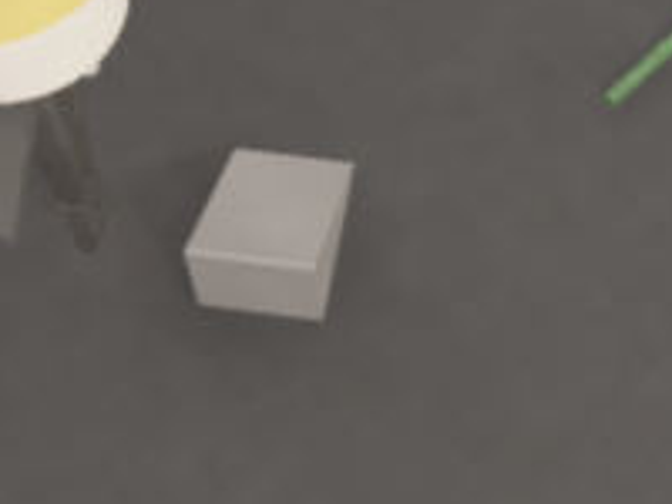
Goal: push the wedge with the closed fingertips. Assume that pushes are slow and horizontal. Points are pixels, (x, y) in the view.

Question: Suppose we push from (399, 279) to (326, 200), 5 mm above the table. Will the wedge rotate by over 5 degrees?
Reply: Yes.
